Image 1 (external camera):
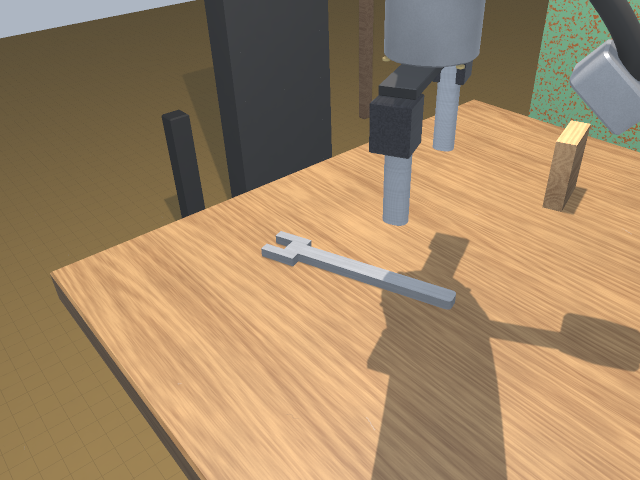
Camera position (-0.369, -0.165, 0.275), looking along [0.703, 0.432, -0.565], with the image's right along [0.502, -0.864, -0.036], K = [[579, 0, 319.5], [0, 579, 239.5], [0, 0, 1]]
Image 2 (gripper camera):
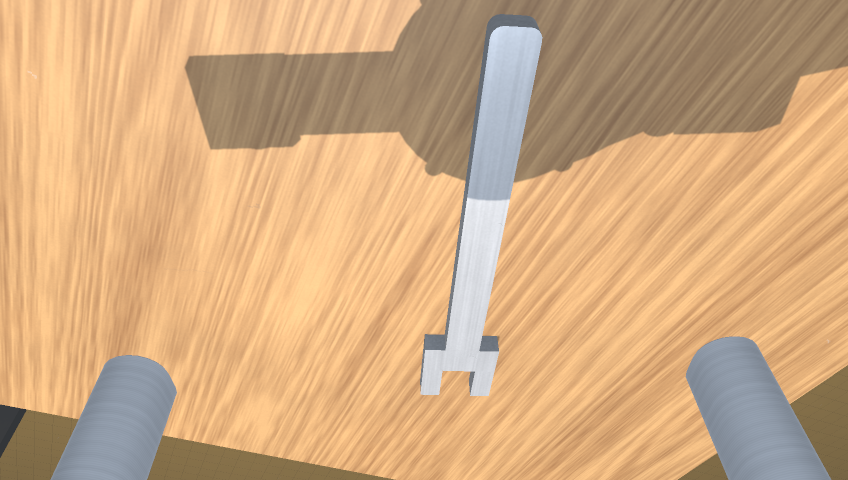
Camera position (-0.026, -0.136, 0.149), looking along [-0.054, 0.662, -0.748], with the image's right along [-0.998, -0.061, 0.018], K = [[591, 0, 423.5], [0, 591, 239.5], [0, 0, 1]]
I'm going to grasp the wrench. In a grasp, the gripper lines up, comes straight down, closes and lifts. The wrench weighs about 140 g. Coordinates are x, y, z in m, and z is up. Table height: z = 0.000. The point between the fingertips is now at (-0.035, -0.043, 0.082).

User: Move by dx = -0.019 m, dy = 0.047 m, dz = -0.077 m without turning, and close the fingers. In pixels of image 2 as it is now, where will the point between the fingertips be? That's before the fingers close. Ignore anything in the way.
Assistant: (471, 267)

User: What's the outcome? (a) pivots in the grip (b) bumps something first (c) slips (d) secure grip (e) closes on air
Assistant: d
